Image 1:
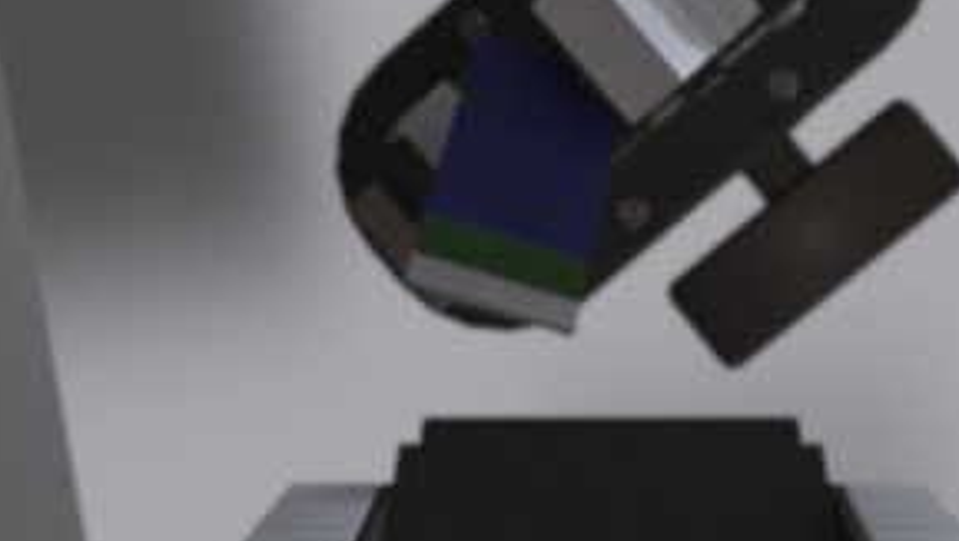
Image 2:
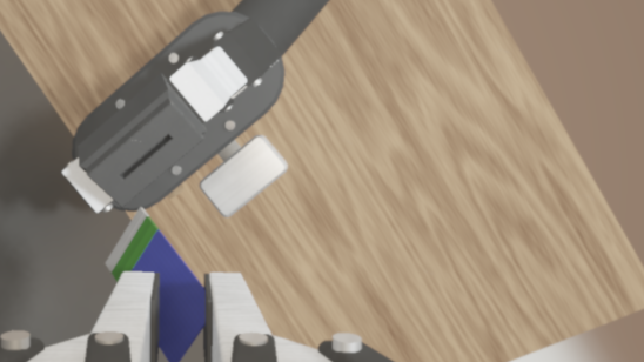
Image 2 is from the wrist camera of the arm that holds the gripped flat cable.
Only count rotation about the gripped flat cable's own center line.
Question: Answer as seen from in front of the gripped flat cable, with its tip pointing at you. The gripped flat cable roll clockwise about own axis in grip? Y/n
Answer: no
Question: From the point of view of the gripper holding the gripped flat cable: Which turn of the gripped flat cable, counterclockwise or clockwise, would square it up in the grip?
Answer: counterclockwise
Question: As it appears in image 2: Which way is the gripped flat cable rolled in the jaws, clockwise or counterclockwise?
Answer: clockwise
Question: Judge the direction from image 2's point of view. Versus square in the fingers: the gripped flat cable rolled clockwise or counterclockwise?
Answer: clockwise
